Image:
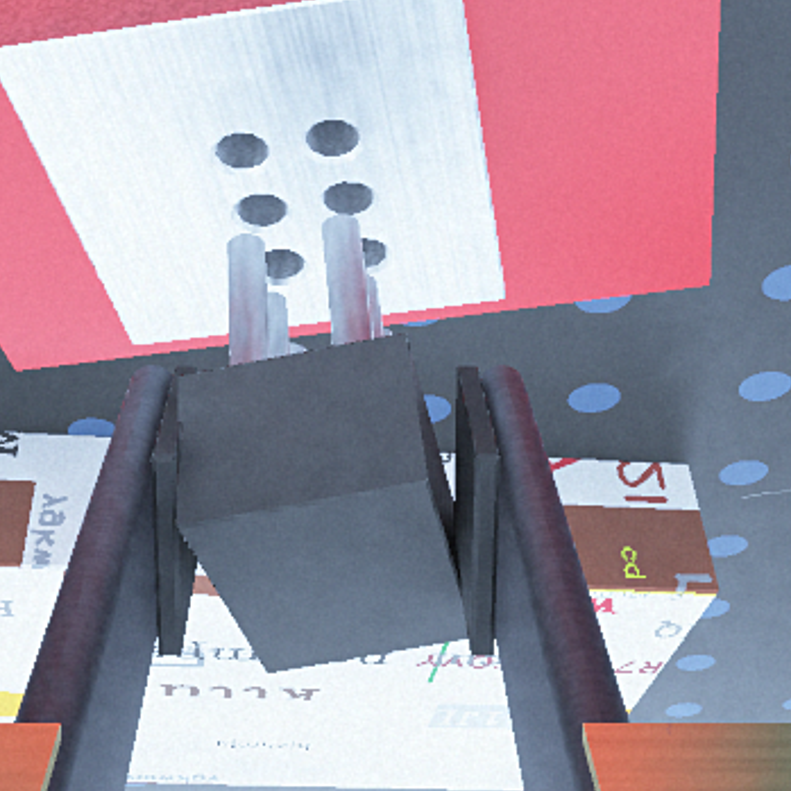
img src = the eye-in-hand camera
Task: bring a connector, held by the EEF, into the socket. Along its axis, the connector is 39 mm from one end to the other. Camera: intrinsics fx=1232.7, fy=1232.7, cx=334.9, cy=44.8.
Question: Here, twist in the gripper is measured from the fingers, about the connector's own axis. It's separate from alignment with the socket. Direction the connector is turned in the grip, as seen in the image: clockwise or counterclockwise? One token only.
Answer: counterclockwise
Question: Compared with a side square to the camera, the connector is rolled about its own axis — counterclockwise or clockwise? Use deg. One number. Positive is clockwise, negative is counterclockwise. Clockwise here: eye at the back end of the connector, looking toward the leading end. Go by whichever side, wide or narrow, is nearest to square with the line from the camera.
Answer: -9.2
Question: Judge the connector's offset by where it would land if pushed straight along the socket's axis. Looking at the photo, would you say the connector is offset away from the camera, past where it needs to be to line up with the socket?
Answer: Yes
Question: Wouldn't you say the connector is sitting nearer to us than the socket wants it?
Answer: No
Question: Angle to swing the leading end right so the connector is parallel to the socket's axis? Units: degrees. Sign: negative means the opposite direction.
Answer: +3.7
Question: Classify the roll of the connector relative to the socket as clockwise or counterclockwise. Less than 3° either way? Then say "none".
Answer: none
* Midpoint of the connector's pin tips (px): x=313, y=293
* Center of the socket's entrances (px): x=305, y=208
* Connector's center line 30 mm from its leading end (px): x=332, y=511
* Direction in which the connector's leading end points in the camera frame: [-0.08, -0.66, 0.75]
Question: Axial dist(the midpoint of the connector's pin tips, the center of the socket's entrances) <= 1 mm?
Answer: No
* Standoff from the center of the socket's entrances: 0.0125 m
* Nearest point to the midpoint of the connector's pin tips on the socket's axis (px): x=305, y=282
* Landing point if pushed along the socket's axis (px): x=313, y=219
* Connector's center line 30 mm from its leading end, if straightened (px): x=315, y=513
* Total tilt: 3.7°
